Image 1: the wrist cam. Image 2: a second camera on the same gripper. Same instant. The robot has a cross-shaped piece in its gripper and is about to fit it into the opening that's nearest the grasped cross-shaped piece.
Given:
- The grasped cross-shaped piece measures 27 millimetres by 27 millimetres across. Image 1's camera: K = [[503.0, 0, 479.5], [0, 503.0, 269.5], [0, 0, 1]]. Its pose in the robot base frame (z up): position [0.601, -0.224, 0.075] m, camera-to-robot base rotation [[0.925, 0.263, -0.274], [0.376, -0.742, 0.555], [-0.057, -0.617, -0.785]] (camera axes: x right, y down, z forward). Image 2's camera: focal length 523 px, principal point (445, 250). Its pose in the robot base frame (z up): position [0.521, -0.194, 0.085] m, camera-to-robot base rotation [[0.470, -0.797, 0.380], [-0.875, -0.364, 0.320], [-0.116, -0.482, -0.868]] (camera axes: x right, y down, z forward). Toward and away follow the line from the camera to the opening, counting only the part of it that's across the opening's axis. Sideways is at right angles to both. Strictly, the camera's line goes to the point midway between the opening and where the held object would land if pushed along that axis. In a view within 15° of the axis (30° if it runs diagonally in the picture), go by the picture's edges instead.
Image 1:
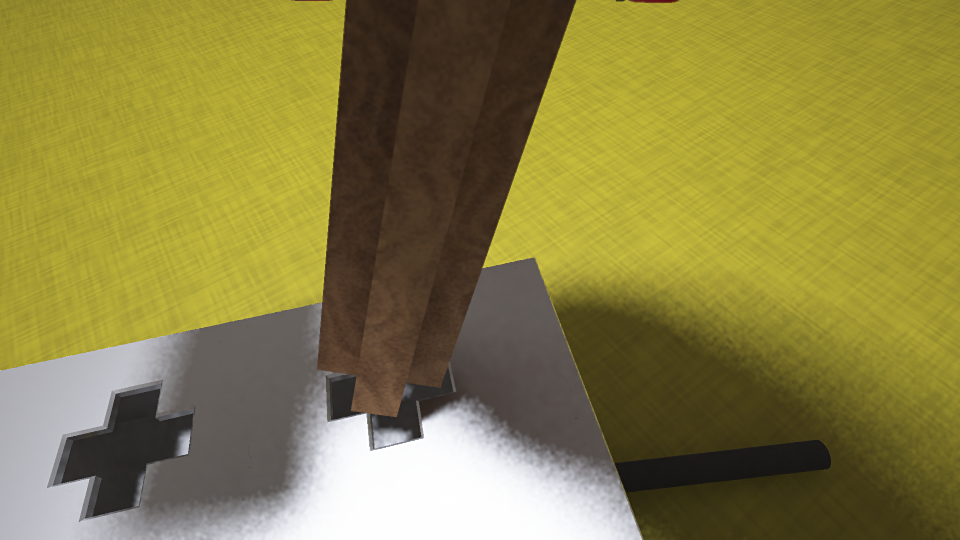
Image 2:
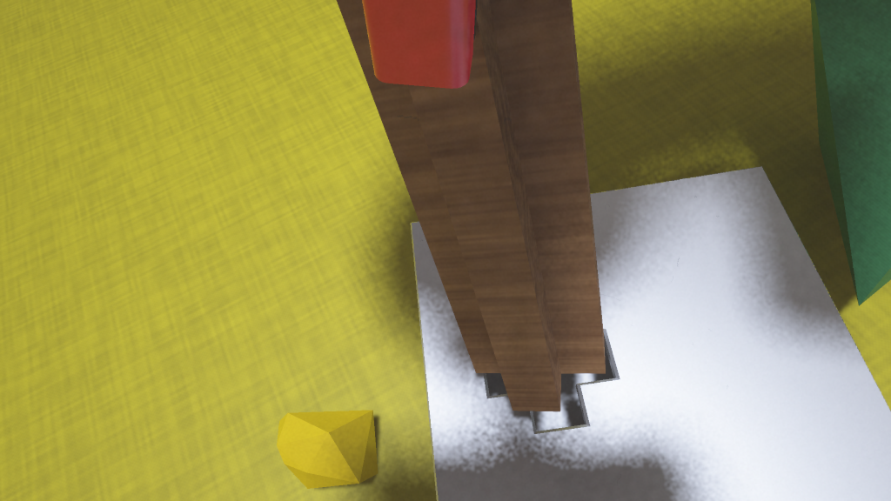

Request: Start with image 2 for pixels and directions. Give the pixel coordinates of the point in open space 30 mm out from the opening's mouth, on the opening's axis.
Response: (556, 312)
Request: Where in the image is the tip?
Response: (539, 354)
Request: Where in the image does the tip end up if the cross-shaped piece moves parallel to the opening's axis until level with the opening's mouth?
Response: (538, 364)
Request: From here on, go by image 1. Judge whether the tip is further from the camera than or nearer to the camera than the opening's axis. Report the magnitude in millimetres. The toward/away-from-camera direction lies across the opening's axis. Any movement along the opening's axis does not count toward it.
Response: 2.0 mm further
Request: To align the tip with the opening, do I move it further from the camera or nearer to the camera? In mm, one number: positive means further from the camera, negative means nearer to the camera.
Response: -2.0
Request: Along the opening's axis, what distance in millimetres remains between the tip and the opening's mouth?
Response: 6.9 mm
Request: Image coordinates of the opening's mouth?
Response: (389, 383)
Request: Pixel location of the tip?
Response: (382, 361)
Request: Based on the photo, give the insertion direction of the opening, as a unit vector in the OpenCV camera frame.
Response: [0.06, 0.62, 0.79]
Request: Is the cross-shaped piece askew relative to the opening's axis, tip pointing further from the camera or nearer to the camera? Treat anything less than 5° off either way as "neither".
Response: neither
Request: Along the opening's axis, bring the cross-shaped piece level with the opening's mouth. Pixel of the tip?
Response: (388, 375)
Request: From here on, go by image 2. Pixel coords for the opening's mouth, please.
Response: (547, 363)
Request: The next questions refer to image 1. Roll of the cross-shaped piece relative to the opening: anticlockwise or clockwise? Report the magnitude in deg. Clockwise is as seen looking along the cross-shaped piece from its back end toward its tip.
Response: 13° clockwise
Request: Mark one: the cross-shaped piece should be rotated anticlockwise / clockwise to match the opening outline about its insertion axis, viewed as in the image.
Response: anticlockwise
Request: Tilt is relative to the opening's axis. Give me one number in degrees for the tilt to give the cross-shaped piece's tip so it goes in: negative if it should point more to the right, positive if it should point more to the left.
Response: -21°
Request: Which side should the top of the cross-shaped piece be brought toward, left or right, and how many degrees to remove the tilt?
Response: Left, 21°
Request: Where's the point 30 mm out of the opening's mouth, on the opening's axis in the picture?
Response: (358, 313)
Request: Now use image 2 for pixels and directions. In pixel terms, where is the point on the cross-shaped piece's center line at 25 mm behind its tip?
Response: (520, 273)
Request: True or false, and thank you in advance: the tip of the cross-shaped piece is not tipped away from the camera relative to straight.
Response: True
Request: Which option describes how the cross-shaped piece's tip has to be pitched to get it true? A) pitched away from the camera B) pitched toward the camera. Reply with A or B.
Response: A
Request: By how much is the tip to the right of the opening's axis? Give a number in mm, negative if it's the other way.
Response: -2.0
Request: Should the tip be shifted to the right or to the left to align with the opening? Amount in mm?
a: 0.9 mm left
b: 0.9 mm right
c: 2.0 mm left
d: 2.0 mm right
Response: d
